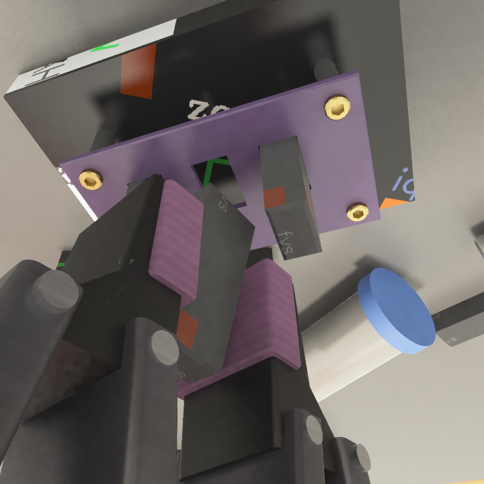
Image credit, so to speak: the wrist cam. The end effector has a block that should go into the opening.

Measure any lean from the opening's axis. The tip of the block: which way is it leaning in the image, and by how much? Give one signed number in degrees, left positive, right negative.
-11°
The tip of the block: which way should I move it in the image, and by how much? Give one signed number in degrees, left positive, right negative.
11°
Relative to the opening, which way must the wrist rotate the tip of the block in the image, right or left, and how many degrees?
Left, 11 degrees
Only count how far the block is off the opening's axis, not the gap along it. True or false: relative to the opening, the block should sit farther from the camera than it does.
False
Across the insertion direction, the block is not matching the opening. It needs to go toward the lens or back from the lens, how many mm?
Toward the lens, 0.8 mm.
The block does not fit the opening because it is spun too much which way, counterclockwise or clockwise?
counterclockwise
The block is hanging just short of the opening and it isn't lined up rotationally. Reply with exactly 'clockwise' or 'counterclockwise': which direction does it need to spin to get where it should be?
clockwise
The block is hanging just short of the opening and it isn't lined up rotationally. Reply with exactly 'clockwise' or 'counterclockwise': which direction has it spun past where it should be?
counterclockwise
